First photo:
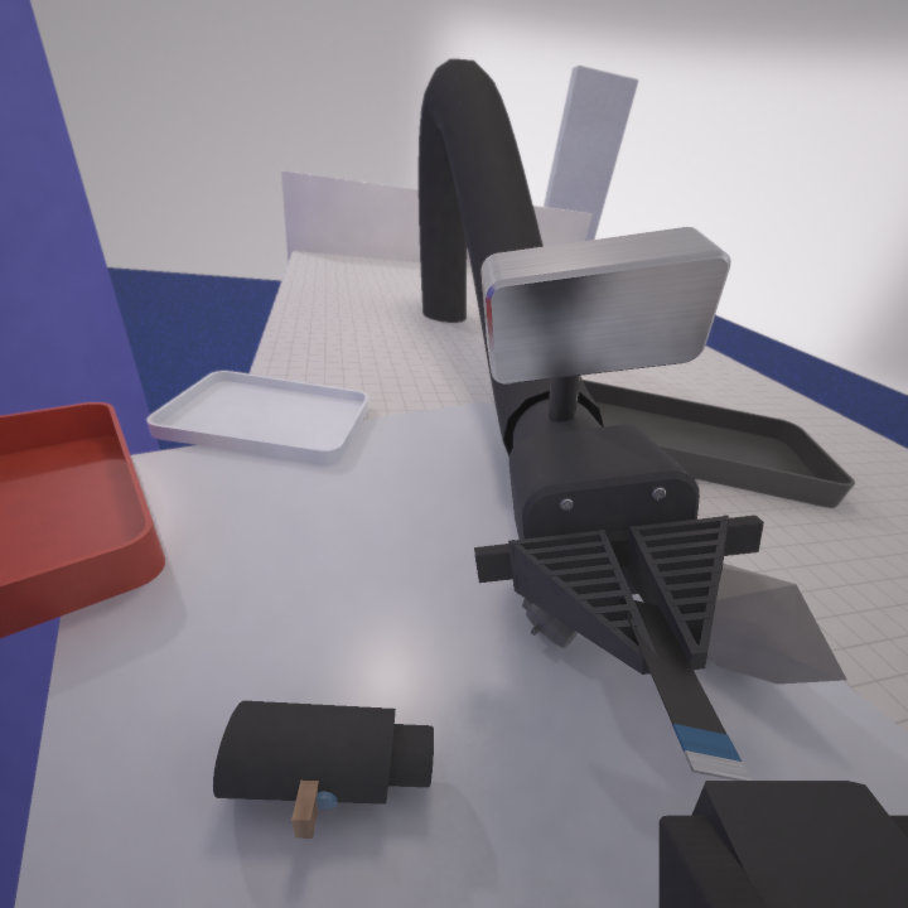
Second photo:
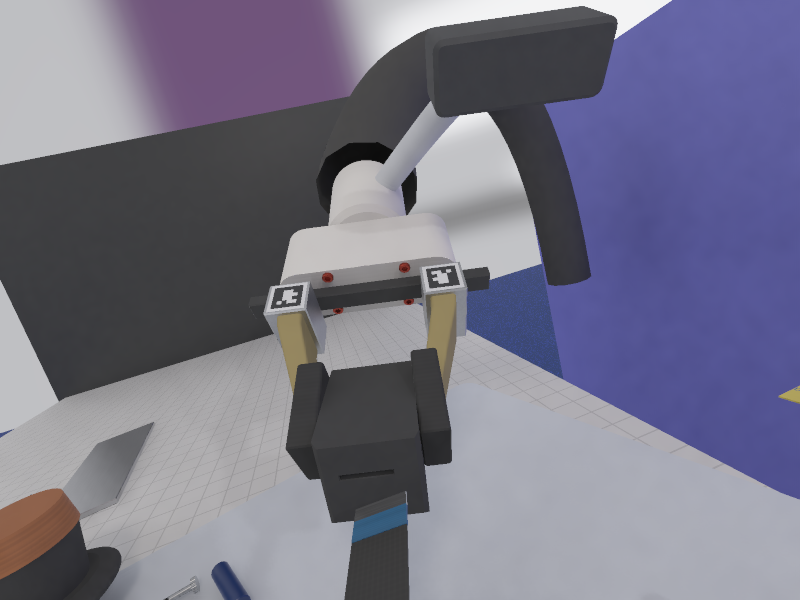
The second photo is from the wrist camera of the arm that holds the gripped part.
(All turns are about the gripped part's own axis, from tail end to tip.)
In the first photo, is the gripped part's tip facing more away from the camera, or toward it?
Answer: Toward
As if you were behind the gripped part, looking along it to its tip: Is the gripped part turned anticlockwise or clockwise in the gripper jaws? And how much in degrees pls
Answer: 25.7 deg anticlockwise
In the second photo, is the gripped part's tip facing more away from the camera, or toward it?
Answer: Away
